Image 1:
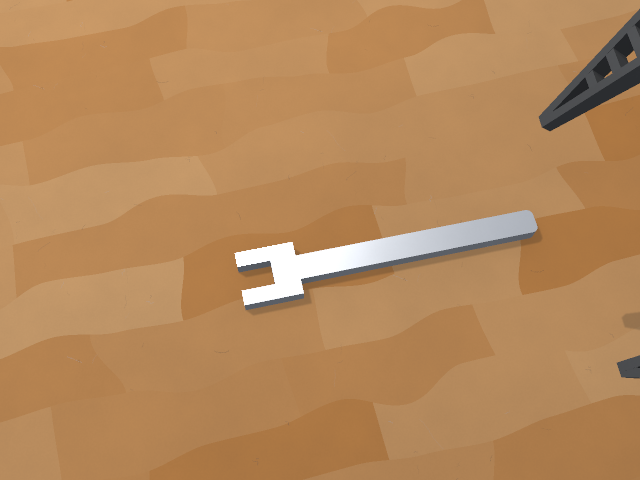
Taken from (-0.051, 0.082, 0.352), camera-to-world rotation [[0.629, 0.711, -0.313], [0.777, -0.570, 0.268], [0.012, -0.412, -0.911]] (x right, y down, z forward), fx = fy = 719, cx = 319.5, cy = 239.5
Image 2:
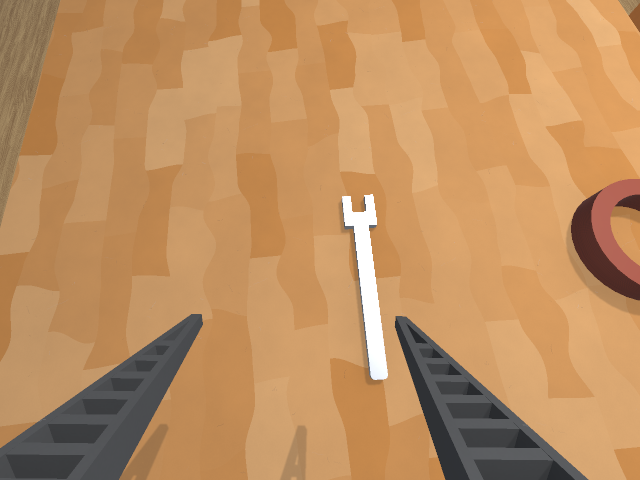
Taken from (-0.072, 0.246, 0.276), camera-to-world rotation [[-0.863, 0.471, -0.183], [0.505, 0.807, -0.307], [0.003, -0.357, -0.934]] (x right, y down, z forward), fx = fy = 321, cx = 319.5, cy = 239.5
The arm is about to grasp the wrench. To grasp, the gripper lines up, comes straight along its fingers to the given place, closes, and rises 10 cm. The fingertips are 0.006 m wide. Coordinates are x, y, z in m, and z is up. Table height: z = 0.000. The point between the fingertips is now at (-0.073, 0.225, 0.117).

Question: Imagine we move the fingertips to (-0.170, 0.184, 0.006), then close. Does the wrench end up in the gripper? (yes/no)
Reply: yes

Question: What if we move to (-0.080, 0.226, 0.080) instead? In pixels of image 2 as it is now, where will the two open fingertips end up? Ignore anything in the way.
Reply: (234, 323) and (391, 325)

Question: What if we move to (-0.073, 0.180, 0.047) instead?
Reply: (211, 277) and (338, 279)

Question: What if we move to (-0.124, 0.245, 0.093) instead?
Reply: (313, 310) and (479, 312)

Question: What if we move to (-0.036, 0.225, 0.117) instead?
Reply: (127, 360) and (329, 362)

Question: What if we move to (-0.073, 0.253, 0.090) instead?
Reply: (240, 372) and (414, 374)

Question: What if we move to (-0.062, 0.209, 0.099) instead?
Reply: (183, 308) and (353, 310)

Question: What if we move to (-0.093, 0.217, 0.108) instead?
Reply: (237, 288) and (413, 290)

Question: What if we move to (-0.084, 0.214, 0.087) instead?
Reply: (230, 300) and (388, 302)
